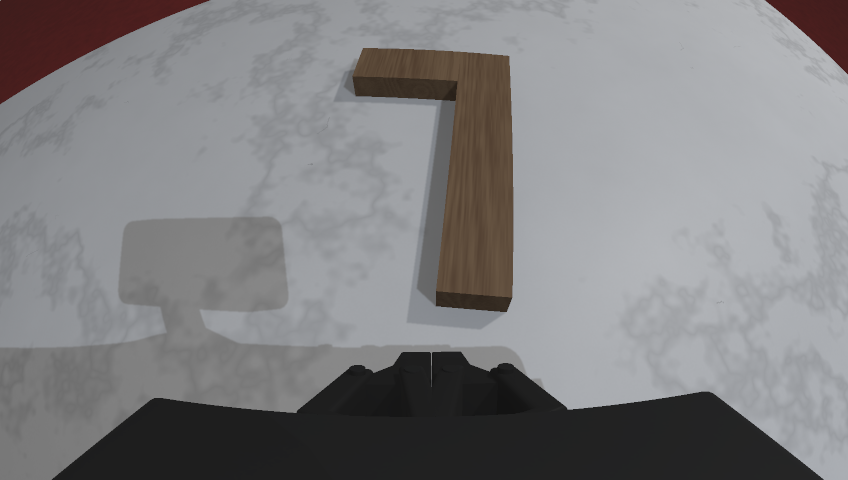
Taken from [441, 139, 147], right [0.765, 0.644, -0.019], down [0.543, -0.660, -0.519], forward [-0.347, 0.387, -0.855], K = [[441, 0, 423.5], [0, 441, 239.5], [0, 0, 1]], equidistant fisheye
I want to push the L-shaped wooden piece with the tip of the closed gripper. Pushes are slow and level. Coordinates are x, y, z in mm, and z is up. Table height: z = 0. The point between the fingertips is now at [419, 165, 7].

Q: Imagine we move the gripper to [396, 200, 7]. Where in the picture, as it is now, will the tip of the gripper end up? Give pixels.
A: [445, 263]

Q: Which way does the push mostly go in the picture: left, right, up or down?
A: up

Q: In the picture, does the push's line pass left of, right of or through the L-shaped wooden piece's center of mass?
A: Through it

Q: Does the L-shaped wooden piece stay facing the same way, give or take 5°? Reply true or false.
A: true
